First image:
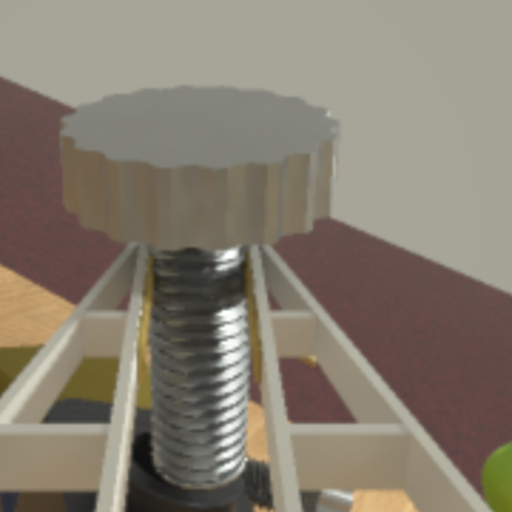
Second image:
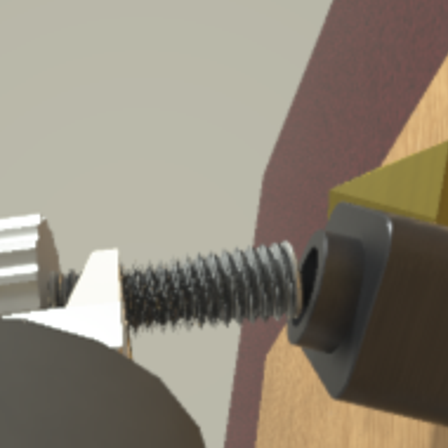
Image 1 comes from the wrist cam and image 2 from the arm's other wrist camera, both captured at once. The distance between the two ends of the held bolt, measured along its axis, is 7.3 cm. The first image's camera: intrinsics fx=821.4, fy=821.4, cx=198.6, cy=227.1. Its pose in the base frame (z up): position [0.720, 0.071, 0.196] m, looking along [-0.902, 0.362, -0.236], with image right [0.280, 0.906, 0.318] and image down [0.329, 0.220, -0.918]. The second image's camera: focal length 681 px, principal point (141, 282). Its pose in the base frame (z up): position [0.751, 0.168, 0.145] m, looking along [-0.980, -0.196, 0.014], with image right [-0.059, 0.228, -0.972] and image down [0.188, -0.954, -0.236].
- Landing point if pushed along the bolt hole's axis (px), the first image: (192, 478)
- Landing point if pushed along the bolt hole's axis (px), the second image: (310, 283)
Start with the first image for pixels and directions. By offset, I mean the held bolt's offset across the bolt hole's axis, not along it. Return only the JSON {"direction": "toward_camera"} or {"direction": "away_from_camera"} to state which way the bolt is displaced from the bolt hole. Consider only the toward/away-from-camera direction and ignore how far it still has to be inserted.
{"direction": "toward_camera"}
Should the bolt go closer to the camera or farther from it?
Farther
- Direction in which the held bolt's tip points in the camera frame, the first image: [0.00, 0.91, 0.41]
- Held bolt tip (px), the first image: (199, 459)
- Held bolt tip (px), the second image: (292, 279)
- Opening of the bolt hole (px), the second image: (304, 286)
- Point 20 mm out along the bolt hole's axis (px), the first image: (205, 378)
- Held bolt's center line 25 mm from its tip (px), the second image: (193, 292)
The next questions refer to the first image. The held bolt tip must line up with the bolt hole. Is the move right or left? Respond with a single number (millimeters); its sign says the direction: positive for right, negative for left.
-5
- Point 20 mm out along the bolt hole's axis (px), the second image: (229, 268)
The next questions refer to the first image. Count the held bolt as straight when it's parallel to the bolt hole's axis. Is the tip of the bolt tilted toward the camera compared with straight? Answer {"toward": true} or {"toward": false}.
{"toward": false}
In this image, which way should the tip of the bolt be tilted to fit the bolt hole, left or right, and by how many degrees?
Left, 16 degrees
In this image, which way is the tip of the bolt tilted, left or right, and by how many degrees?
Right, 16 degrees
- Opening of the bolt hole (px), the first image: (176, 459)
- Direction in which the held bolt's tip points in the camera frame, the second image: [0.99, -0.13, -0.01]
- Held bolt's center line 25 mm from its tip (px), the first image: (199, 358)
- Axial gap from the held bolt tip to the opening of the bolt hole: 5 mm
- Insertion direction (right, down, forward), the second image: [0.97, 0.24, -0.01]
